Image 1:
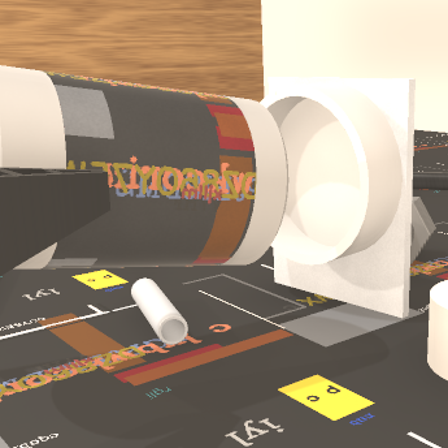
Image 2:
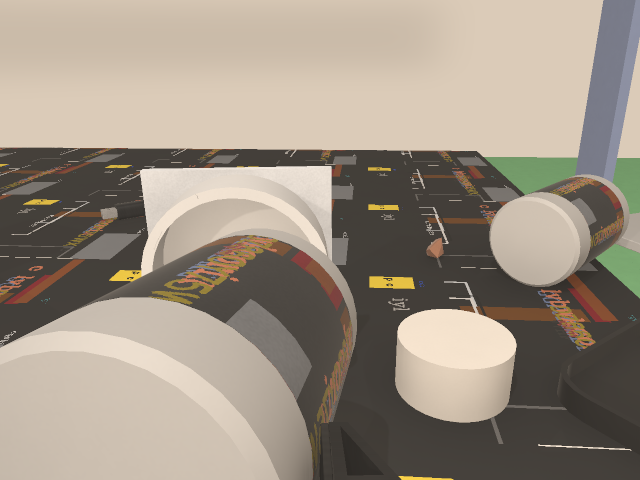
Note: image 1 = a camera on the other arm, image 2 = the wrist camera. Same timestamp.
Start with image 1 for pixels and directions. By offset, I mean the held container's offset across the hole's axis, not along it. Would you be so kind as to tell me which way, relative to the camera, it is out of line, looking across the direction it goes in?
Toward the camera
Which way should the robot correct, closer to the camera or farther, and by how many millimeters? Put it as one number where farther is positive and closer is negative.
+14 mm
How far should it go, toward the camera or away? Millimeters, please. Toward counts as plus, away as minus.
-14 mm
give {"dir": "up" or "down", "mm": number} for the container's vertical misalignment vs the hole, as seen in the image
{"dir": "up", "mm": 1}
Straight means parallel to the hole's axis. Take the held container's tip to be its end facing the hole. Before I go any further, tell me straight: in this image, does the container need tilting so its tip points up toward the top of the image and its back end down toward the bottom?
Yes
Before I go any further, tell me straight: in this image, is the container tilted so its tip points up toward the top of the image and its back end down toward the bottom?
No
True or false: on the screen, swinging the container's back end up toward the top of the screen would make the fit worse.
True
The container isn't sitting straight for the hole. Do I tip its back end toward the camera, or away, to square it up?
Toward
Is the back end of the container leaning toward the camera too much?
No
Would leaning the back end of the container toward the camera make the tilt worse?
No
